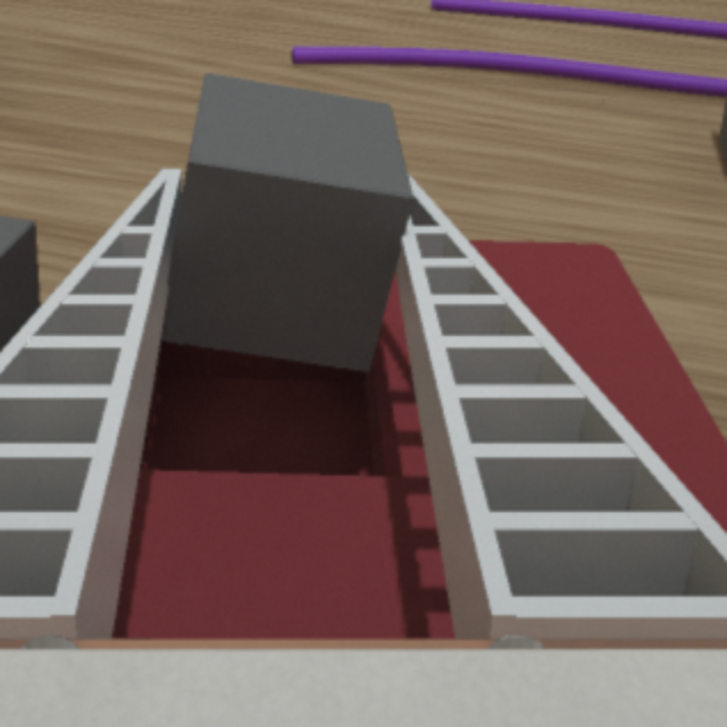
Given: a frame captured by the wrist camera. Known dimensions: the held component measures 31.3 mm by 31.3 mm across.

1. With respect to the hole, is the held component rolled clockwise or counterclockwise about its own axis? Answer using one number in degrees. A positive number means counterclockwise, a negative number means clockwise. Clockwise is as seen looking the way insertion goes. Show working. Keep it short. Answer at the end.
Across its bottom, its midline runs from (171, 280) to (358, 309)
Matched to the hole, that would run from (171, 279) to (358, 310)
So it's rolled about 1° counterclockwise
Answer: 1
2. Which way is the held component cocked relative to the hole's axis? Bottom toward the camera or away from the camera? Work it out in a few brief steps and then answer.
Bottom at (265, 295)
20 mm back along its center line: (288, 186)
If it were straight, that would be at (267, 182)
The difference has a component of 2.0 px toward the camera
At about 2.95 px/mm, that's 2.0 / 2.95 = 0.7 mm
Its rear end leans asin(0.7 / 20) = 2° that way, so its bottom points away from the camera
Answer: away
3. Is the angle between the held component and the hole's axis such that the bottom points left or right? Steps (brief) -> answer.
Bottom at (265, 295)
20 mm back along its center line: (288, 186)
If it were straight, that would be at (267, 182)
The difference has a component of 20.4 px right
At about 6.51 px/mm, that's 20.4 / 6.51 = 3.1 mm
Its rear end leans asin(3.1 / 20) = 9° that way, so its bottom points left
Answer: left
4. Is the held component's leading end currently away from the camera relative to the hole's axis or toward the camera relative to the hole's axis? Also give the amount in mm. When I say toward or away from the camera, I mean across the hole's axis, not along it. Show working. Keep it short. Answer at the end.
Bottom at (265, 295), hole at (261, 380)
Gap along the axis ≈ 12.3 mm
Pushed straight in, it lands at (263, 360)
Its miss has a component of 19.9 px away from the camera
Scale that way ≈ 3.89 px/mm
Offset = 19.9 / 3.89 = 5.1 mm
Answer: away, 5.1 mm
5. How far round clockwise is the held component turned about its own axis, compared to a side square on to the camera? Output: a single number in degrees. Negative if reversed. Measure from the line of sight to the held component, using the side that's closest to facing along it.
-6
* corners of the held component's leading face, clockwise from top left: (180, 230), (352, 257), (365, 371), (160, 340)
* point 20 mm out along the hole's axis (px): (263, 269)
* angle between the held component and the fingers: 90°
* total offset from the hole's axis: 5.1 mm
